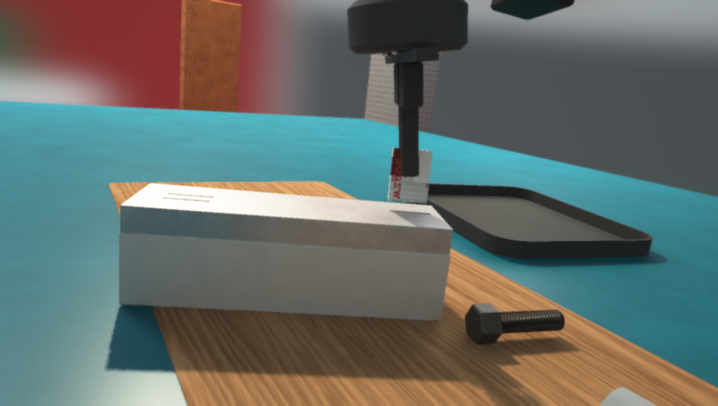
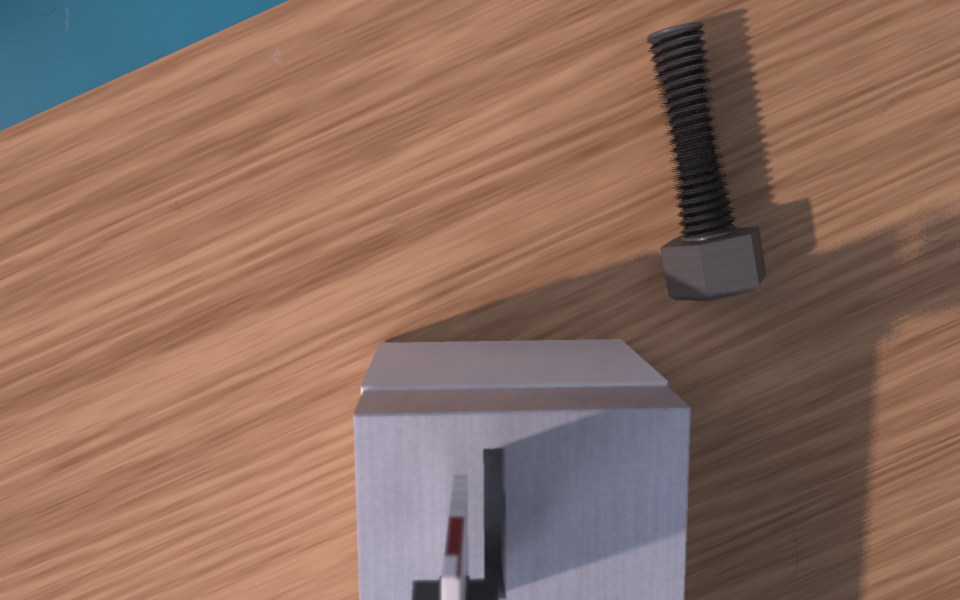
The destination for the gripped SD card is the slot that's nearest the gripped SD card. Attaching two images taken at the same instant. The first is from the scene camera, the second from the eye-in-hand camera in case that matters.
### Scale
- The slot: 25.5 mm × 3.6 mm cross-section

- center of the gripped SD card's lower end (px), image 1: (407, 201)
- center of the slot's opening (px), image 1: (409, 212)
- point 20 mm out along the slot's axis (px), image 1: (414, 180)
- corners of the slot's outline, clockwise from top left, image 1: (388, 209), (429, 213), (431, 214), (389, 211)
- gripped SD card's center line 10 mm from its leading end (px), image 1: (408, 185)
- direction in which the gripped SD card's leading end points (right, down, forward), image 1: [-0.09, 0.98, 0.19]
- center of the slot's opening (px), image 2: (494, 524)
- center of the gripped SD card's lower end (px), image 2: (461, 548)
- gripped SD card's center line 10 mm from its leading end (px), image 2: (459, 581)
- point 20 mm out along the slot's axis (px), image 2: (503, 586)
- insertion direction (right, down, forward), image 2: [-0.04, -0.14, 0.99]
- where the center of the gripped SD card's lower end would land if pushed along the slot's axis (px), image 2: (461, 533)
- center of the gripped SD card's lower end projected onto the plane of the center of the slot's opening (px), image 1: (406, 209)
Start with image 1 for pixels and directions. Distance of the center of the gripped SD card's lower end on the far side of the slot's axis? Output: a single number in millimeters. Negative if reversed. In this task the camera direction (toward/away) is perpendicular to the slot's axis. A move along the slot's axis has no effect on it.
5.0
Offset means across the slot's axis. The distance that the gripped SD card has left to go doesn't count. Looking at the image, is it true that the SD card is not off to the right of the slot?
Yes
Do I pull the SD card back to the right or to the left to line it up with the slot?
right
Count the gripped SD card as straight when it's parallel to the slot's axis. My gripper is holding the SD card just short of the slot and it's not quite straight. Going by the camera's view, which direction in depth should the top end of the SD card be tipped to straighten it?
Toward the camera
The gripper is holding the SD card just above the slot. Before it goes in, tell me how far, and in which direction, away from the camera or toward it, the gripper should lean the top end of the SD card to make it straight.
2.7 degrees, toward the camera
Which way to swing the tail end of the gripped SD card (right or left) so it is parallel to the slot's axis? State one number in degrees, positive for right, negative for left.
0.8
